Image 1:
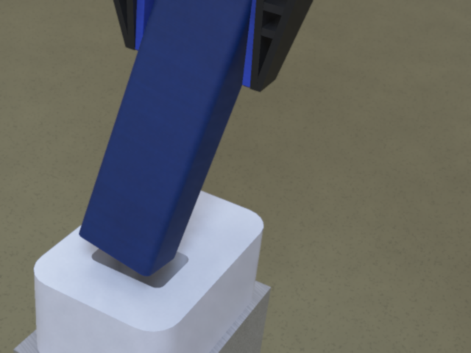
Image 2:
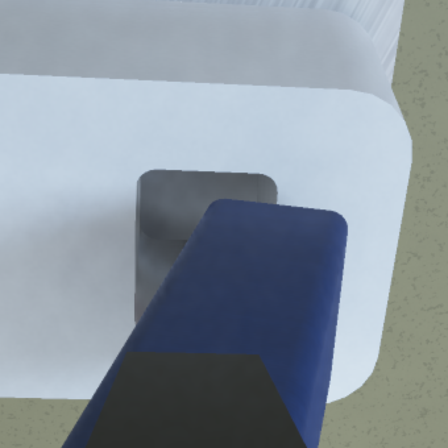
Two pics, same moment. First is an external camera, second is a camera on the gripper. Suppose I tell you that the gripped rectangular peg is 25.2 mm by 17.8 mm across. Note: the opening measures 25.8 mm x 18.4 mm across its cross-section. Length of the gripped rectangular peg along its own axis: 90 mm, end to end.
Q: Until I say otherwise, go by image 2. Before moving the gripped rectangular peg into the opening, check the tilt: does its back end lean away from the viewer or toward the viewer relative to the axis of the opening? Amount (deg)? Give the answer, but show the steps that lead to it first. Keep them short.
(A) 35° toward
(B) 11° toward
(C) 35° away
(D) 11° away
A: Tip at (269, 299)
10 mm back along its center line: (258, 330)
If it were straight, that would be at (275, 344)
The difference has a component of 13.3 px toward the viewer
At about 6.87 px/mm, that's 13.3 / 6.87 = 1.9 mm
Its back end leans asin(1.9 / 10) = 11° that way, so its tip points away from the viewer
=> B
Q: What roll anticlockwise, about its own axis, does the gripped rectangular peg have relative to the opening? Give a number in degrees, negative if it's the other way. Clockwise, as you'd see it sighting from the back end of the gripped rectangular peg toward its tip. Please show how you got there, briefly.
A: Across its tip, its midline runs from (201, 291) to (339, 307)
Matched to the opening, that would run from (201, 290) to (339, 308)
So it's rolled about 0°
=> 0
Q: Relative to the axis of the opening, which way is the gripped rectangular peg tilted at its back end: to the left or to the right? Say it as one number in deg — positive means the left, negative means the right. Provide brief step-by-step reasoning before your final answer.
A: Tip at (269, 299)
10 mm back along its center line: (258, 330)
If it were straight, that would be at (275, 344)
The difference has a component of 15.3 px to the left
At about 8.34 px/mm, that's 15.3 / 8.34 = 1.8 mm
Its back end leans asin(1.8 / 10) = 10° that way, so its tip points to the right
=> 10
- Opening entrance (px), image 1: (140, 257)
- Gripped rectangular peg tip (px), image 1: (127, 245)
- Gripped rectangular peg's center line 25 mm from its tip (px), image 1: (153, 173)
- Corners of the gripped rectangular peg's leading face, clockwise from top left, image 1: (75, 233), (109, 214), (177, 255), (146, 278)
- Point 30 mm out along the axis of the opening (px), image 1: (144, 176)
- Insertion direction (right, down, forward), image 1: [-0.10, 0.83, 0.55]
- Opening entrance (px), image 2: (203, 258)
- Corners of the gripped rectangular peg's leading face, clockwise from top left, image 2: (206, 196), (350, 212), (328, 395), (196, 378)
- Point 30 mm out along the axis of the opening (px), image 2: (208, 393)
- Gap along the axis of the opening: 10.5 mm
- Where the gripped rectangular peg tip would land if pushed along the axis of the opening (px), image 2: (264, 257)
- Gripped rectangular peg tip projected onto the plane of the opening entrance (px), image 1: (126, 272)
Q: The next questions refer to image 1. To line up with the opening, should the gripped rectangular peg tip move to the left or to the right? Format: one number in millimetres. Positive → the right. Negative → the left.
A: 4.0
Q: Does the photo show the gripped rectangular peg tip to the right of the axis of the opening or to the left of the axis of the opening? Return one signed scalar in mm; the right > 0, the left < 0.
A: -4.0
